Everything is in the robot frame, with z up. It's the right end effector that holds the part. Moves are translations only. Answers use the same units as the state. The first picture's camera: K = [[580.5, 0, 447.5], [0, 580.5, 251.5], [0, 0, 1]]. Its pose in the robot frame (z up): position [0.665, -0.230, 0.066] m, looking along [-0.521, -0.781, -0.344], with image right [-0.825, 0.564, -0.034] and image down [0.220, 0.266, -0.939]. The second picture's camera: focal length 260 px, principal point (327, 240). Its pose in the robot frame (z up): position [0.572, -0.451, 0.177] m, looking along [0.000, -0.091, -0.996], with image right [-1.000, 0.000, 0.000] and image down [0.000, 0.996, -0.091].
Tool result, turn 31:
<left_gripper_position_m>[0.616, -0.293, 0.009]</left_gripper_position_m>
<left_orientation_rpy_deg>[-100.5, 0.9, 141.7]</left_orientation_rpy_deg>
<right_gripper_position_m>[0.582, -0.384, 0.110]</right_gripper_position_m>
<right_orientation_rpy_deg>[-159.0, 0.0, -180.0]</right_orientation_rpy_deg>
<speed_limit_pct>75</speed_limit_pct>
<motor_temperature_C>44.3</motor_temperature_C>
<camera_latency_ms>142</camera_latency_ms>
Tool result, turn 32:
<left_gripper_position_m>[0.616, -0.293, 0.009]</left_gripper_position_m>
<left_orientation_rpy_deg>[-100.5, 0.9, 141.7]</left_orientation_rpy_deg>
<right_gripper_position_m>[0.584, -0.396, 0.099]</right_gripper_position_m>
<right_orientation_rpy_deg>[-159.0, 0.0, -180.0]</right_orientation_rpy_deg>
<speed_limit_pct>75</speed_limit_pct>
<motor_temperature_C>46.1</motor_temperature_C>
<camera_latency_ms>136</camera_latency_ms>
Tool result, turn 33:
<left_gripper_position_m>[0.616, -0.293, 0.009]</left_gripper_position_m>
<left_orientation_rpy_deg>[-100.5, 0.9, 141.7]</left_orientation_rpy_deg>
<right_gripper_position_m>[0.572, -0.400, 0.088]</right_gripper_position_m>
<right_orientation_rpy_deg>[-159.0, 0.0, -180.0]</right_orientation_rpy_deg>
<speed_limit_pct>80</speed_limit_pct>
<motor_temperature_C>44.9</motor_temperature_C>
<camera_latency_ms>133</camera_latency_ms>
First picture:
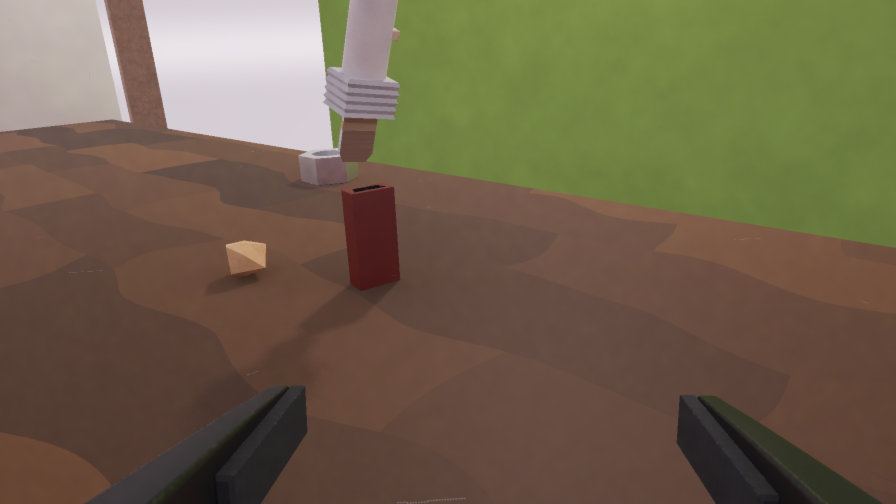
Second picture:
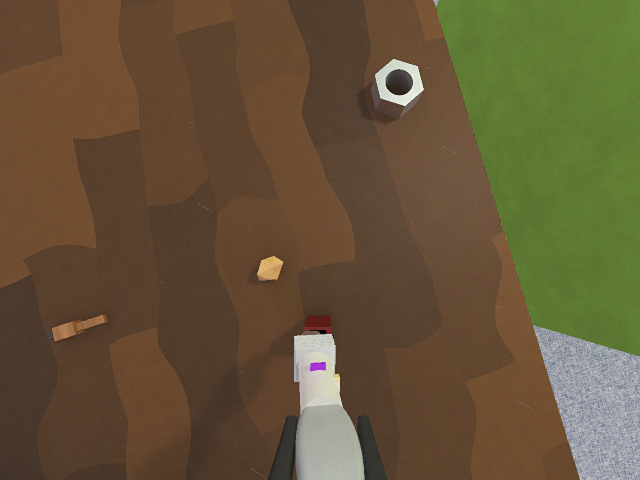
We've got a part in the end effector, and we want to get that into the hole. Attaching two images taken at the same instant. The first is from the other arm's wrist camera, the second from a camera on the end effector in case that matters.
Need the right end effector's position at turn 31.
[0.582, -0.384, 0.110]
